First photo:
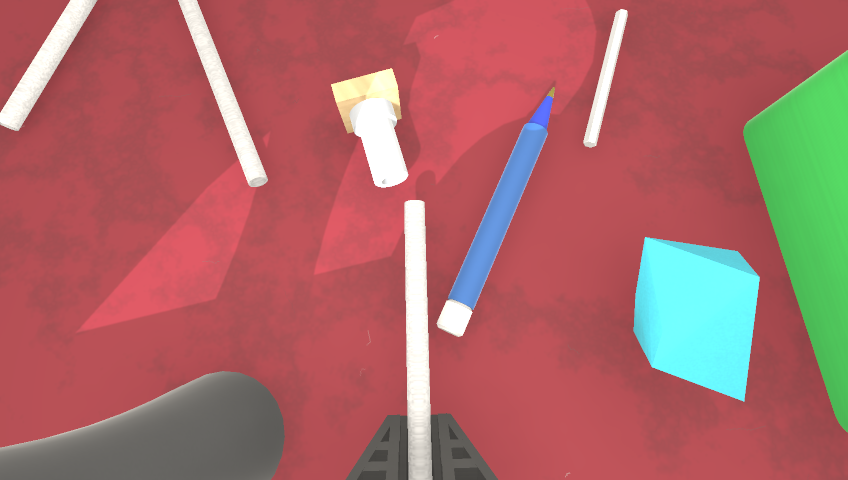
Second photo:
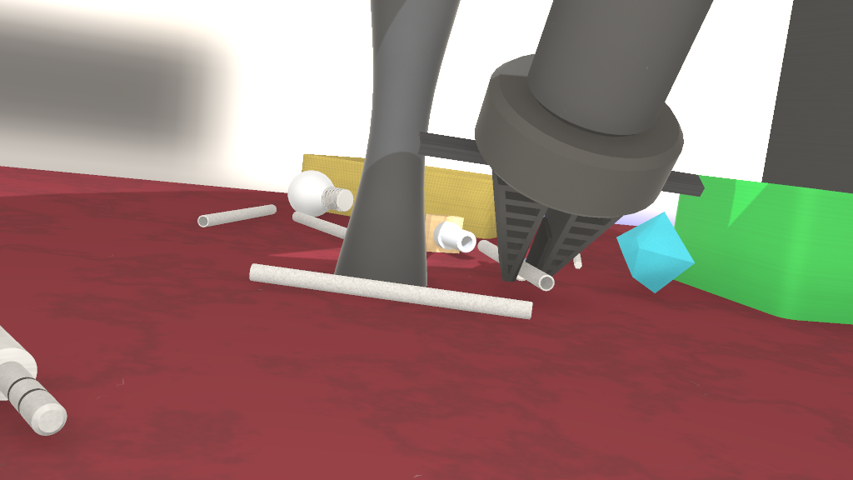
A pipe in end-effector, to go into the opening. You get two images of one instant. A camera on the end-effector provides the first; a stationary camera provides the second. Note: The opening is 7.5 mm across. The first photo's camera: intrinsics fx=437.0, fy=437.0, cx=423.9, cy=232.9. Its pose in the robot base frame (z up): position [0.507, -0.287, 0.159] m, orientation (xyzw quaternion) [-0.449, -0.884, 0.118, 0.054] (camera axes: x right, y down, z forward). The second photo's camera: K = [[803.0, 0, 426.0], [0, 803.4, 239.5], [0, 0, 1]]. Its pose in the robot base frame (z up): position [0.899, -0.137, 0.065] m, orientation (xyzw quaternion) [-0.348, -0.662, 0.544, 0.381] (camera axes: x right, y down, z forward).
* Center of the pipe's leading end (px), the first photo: [414, 203]
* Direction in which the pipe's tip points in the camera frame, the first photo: [-0.03, -0.96, 0.26]
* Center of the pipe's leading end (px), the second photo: [483, 246]
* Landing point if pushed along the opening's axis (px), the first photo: [406, 176]
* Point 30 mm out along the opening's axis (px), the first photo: [414, 257]

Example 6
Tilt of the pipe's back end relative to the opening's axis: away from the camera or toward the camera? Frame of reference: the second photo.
Toward

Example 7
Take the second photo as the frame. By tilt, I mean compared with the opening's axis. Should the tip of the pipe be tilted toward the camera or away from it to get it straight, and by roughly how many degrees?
Toward the camera, 15°
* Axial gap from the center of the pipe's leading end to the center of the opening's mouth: 11 mm
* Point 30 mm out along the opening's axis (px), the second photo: [491, 250]
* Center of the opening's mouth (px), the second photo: [467, 242]
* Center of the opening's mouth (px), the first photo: [391, 179]

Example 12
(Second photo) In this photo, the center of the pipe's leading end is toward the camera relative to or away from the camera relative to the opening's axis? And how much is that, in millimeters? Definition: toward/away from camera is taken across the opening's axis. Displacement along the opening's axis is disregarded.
Away, 5 mm

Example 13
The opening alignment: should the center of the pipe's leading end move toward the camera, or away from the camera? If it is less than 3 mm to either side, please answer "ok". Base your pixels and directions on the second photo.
Toward
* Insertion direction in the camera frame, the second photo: [-0.42, -0.16, 0.90]
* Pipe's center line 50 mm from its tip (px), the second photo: [506, 259]
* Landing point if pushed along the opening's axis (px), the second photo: [474, 242]
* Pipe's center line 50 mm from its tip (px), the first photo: [417, 346]
